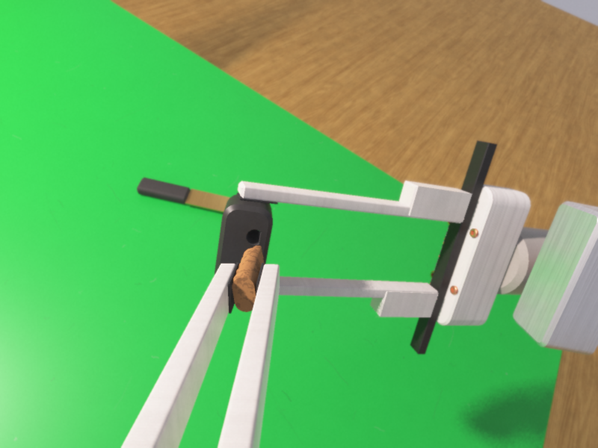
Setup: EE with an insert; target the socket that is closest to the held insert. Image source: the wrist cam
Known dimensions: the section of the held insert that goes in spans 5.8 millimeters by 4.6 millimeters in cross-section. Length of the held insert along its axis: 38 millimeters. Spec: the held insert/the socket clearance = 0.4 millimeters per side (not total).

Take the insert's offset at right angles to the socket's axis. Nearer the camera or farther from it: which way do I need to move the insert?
Nearer the camera.
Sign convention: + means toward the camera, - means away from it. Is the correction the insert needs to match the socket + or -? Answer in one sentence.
The correction is +.
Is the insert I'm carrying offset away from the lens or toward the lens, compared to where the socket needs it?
It's offset away from the lens.
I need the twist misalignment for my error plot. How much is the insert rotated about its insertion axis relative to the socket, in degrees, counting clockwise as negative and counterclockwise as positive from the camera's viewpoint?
17°
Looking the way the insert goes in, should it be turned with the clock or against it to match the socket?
With it
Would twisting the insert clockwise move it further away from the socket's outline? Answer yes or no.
No
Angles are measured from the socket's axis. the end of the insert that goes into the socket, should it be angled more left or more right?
left
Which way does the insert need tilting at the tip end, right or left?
Left
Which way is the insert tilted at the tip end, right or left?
Right
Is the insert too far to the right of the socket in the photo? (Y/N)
Y
